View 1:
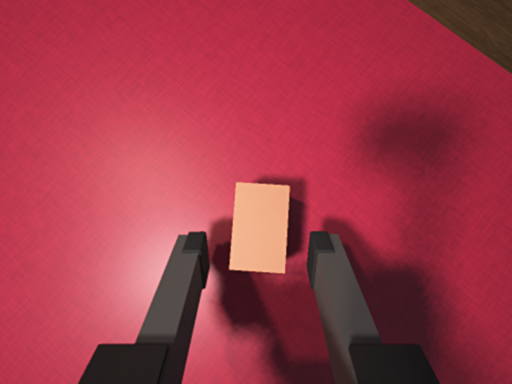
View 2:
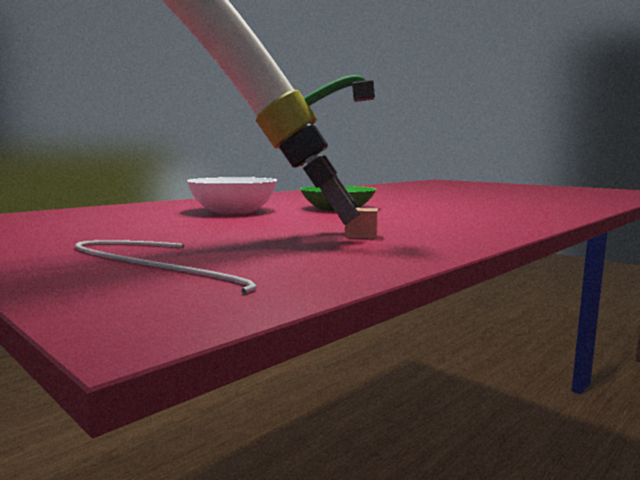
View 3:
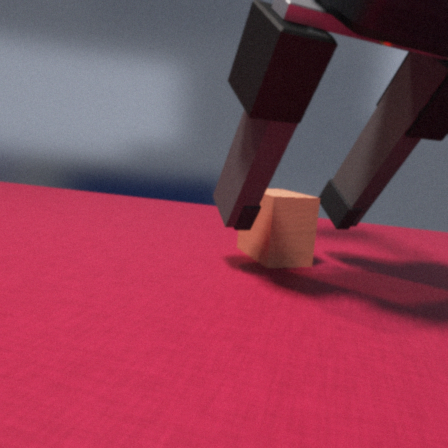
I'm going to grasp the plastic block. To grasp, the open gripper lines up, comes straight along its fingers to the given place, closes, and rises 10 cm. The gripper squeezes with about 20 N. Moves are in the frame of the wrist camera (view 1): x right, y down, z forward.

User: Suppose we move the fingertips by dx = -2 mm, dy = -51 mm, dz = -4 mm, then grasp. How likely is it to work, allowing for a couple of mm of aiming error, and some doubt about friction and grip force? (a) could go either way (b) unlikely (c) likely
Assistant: a

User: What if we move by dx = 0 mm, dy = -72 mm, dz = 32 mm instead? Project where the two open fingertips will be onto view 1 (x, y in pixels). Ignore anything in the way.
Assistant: (216, 132) and (298, 132)

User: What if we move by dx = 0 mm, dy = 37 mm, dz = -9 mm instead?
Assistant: (205, 323) and (310, 324)
